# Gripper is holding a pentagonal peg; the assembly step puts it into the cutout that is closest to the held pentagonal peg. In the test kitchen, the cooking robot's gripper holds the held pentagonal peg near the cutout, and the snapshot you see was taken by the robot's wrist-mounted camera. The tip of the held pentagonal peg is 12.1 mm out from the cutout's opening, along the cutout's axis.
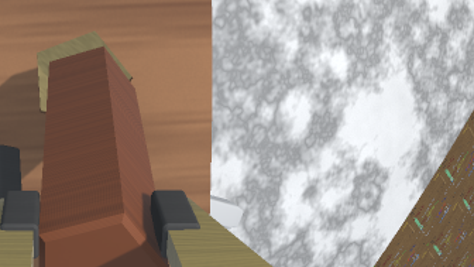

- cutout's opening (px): [80, 80]
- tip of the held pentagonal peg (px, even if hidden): [87, 86]
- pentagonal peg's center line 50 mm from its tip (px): [92, 176]
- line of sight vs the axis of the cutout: 14°
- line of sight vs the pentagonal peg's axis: 25°
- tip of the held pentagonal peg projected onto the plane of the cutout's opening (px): [85, 77]
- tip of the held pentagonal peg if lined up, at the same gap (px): [82, 90]

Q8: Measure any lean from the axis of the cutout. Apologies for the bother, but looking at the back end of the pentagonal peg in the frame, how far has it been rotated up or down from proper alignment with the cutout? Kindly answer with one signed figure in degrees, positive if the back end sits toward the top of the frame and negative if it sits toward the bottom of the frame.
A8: -11°

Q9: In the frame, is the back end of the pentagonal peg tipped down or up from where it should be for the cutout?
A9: down

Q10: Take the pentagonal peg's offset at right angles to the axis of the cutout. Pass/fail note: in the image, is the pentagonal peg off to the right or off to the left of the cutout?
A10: Off to the right

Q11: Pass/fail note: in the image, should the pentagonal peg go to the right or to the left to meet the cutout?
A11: To the left

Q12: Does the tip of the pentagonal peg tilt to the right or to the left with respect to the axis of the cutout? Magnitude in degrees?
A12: right, 1°

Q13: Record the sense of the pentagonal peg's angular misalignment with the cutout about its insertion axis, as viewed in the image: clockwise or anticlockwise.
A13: clockwise

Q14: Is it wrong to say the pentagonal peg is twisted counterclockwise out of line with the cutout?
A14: Yes
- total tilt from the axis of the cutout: 11°
